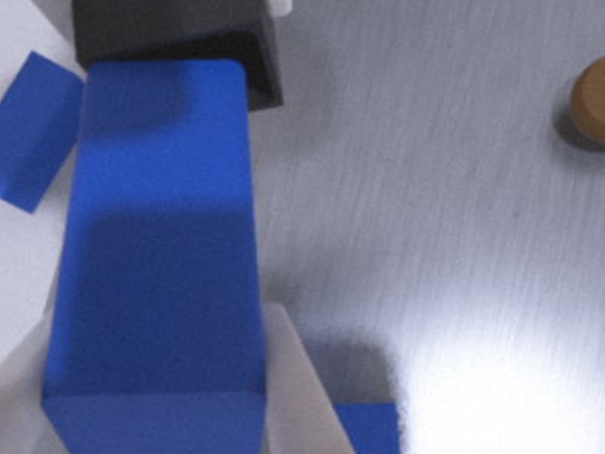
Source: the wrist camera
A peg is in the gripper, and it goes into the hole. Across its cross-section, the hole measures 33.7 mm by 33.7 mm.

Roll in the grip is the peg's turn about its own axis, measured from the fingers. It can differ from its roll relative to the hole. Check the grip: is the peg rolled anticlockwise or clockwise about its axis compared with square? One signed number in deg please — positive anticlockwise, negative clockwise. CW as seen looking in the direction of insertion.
0

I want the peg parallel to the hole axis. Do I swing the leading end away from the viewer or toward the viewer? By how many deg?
Toward, 24°

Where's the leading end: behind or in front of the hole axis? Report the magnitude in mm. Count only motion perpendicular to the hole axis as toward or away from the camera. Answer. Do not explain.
Behind, 1.8 mm

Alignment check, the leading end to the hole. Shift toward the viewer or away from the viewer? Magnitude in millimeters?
Toward, 1.8 mm

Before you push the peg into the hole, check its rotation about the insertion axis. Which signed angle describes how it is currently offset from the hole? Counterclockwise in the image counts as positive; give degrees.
-14°

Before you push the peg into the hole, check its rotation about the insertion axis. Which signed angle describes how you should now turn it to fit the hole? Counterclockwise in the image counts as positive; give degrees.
+14°

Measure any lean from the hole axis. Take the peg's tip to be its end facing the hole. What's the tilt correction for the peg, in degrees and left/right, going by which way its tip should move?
5° left

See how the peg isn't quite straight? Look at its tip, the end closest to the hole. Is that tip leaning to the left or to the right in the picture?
Right
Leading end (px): (170, 123)
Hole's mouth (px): (190, 85)
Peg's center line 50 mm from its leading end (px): (164, 319)
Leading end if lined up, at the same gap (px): (194, 117)
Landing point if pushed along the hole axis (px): (167, 91)
